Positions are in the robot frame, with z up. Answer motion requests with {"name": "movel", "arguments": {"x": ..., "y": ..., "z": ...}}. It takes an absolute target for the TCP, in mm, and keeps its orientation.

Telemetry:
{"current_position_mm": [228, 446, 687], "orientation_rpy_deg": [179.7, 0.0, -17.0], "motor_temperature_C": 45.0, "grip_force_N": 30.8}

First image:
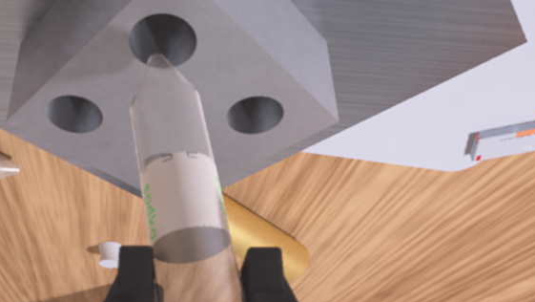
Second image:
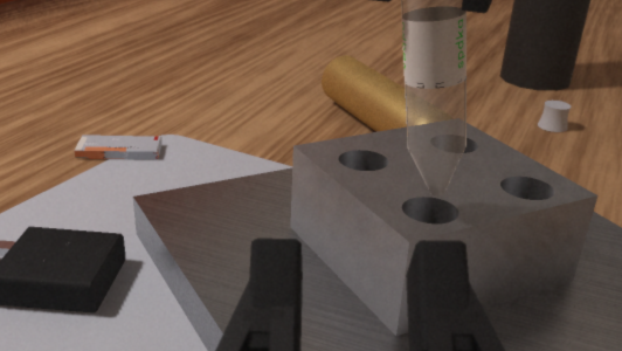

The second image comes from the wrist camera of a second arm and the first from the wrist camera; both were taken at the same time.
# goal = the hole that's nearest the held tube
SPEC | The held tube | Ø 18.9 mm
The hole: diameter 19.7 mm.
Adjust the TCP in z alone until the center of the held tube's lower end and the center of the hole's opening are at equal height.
{"name": "movel", "arguments": {"x": 228, "y": 446, "z": 680}}
